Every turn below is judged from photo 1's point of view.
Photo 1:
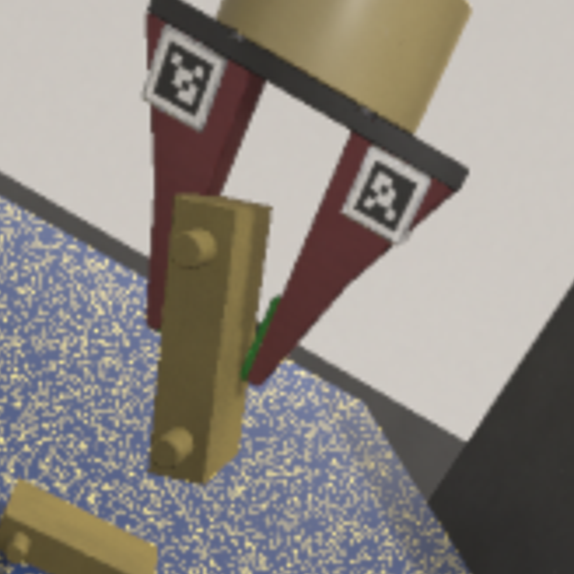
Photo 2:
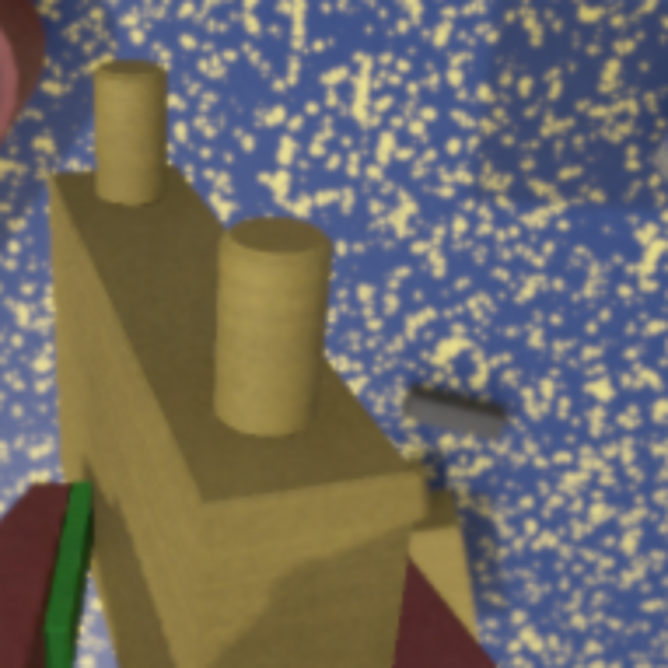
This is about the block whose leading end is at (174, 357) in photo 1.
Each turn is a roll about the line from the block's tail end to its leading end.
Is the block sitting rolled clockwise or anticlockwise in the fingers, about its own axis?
anticlockwise
